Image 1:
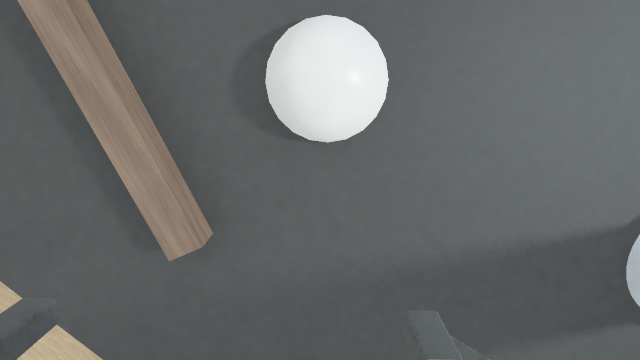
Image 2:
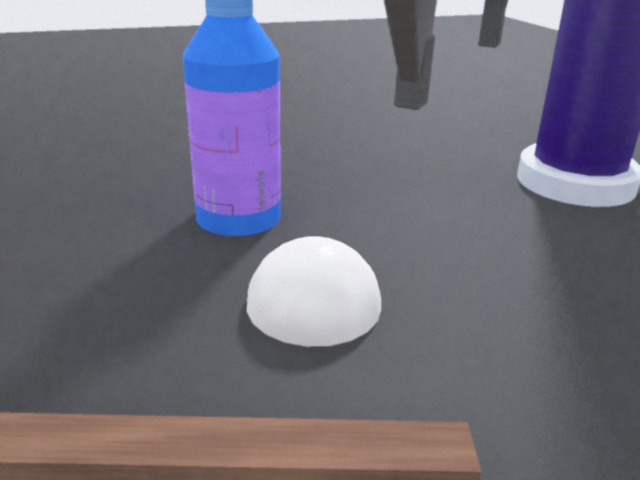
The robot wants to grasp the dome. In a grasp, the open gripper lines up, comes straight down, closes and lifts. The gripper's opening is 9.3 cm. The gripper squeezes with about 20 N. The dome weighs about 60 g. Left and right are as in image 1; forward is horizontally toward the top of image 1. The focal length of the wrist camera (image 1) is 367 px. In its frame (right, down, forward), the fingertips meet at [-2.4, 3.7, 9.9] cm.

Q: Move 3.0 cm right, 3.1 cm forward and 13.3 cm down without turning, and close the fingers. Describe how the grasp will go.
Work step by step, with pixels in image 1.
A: Open fingertips: [252, 139] and [406, 144]
Their height above the table: 0.7 cm
Way in: clear.
The fingers overlap it by 0.8 cm from their tips.
They only catch its edge, so the first finger pushes it aside.
Answer: A finger catches its edge, and pushes it aside.

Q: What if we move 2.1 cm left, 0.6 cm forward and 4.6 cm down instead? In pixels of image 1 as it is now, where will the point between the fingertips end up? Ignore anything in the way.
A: [204, 232]

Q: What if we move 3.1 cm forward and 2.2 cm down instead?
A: [242, 184]

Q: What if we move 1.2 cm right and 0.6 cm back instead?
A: [276, 336]

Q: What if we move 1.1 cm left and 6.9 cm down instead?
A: [243, 227]

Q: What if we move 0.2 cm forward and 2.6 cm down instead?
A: [249, 267]

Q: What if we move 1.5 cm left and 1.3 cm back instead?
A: [179, 356]
